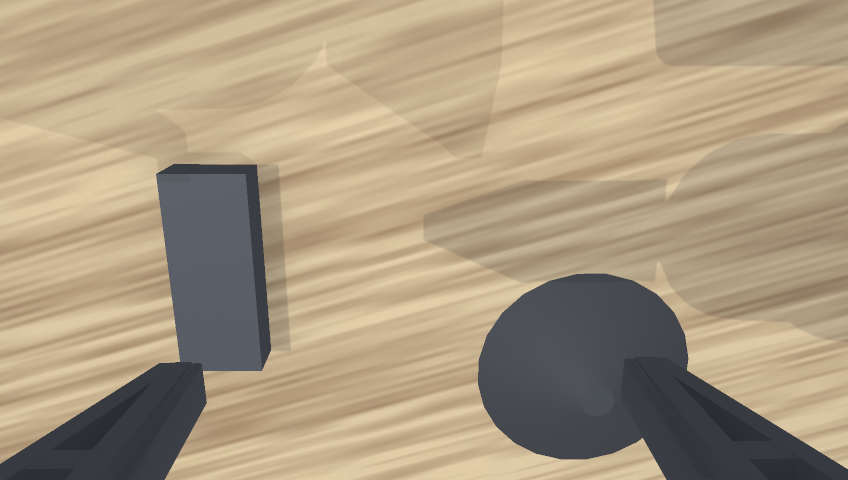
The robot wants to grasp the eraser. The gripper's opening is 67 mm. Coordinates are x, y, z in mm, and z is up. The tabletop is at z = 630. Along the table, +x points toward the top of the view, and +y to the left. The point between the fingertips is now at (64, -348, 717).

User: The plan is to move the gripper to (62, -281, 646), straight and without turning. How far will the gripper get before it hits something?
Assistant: All the way

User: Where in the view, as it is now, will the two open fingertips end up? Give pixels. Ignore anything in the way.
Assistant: (34, 250) and (288, 248)

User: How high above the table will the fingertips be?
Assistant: 16 mm
